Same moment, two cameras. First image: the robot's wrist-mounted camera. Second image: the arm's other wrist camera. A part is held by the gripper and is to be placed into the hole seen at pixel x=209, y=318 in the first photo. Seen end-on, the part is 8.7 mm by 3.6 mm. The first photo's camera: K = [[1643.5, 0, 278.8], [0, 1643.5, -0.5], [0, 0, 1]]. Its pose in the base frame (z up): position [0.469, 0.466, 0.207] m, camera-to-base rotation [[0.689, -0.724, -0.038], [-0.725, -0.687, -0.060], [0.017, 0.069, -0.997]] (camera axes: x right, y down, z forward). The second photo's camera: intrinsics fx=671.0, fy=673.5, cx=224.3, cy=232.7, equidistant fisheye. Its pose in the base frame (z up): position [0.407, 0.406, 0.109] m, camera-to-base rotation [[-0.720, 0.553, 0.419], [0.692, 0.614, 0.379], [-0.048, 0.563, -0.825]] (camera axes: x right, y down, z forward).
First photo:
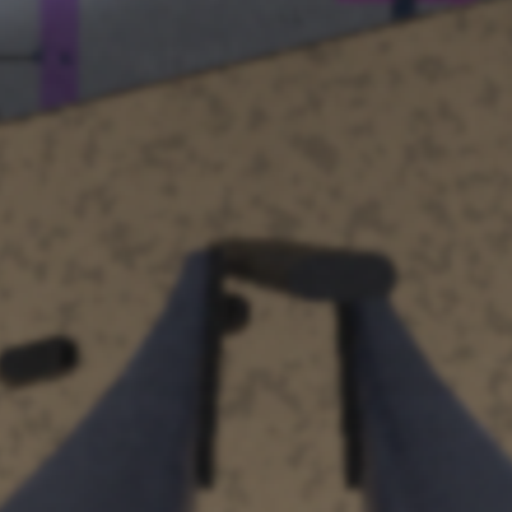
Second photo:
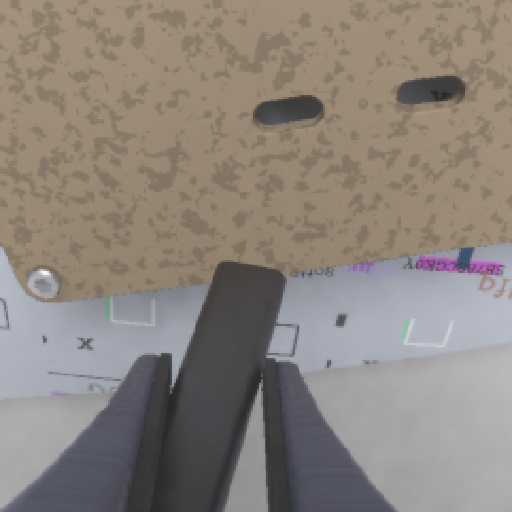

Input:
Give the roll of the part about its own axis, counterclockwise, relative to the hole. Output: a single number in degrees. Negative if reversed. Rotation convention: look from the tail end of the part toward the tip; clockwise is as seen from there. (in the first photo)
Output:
-14.2

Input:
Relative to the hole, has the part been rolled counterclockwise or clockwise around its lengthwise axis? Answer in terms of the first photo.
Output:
Clockwise

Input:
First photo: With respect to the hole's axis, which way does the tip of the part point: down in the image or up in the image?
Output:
Down

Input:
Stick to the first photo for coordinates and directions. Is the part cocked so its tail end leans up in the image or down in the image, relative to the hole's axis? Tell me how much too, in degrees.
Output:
10.2° up

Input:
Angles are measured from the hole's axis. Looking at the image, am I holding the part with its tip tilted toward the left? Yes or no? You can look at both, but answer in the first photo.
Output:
Yes

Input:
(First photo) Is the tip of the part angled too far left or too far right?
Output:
Too far left

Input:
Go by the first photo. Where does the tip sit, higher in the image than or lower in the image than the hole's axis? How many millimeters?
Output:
11.8 mm higher

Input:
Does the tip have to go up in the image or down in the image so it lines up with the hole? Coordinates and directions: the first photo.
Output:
Down

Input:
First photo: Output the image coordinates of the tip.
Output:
(244, 256)

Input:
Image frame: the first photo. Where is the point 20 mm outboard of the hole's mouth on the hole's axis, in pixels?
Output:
(204, 370)

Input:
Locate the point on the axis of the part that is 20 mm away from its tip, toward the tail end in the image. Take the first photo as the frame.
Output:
(288, 265)

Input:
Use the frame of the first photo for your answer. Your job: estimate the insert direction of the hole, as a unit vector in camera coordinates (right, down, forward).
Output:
[-0.02, -0.07, 1.00]

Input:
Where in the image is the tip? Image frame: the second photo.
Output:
(251, 275)

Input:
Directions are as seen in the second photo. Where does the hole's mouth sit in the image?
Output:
(288, 115)

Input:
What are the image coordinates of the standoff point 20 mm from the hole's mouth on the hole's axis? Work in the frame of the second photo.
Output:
(294, 189)

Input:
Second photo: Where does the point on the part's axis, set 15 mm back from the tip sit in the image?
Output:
(219, 376)

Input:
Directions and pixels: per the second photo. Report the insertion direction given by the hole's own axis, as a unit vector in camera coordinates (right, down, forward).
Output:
[0.05, -0.56, 0.82]

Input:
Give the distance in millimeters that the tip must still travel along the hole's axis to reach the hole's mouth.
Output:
20.8 mm

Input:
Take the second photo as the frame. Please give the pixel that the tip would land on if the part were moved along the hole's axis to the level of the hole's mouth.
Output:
(253, 187)

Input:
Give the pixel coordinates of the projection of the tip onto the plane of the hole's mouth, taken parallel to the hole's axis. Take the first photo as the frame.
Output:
(244, 214)
